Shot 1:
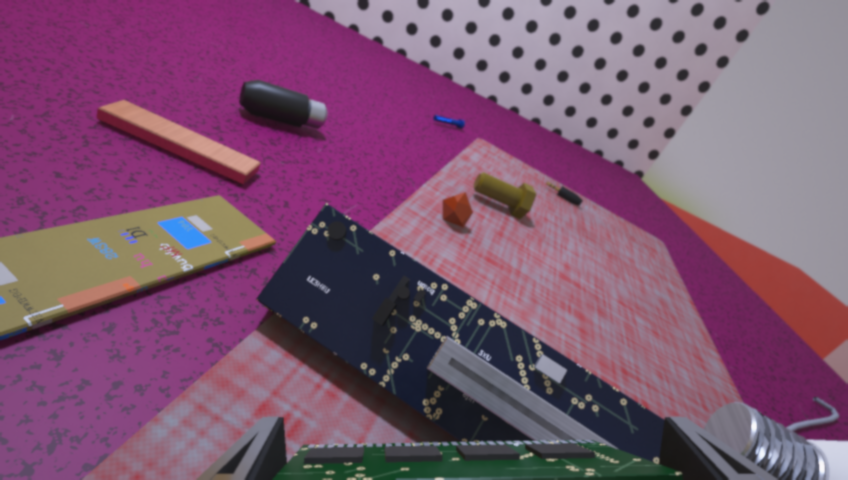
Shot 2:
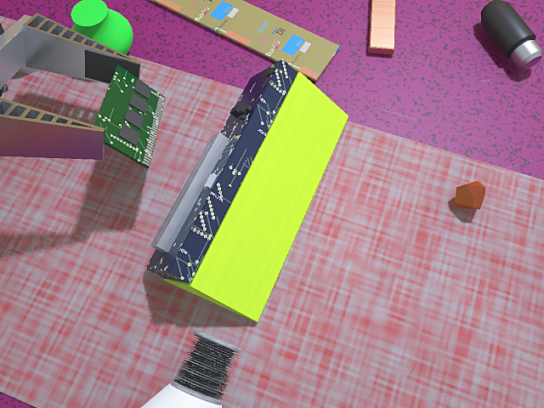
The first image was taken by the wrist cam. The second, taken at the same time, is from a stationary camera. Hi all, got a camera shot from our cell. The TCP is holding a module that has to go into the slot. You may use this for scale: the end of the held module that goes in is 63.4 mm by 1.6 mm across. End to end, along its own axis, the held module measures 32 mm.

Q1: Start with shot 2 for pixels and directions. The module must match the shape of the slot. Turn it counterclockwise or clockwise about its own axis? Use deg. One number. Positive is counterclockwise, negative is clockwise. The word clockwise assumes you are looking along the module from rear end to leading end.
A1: -33

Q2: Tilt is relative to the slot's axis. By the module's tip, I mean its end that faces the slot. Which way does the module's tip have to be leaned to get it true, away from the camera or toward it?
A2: Toward

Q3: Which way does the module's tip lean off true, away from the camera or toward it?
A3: Away

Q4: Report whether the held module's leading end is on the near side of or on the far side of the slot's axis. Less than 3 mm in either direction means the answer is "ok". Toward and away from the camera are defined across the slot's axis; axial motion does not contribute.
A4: far side

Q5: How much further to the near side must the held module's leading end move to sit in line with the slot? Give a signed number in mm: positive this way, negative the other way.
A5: 22
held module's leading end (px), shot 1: [451, 446]
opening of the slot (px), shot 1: [549, 427]
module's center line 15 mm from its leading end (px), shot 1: [464, 460]
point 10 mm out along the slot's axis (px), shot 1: [559, 433]
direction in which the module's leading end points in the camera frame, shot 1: [-0.09, 0.26, 0.96]
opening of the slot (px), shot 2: [185, 187]
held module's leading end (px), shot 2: [157, 130]
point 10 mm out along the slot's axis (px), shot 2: [170, 177]
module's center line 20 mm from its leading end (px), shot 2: [125, 110]
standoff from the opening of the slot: 26 mm
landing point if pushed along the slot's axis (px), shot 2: [194, 156]
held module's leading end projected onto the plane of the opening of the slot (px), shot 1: [446, 426]
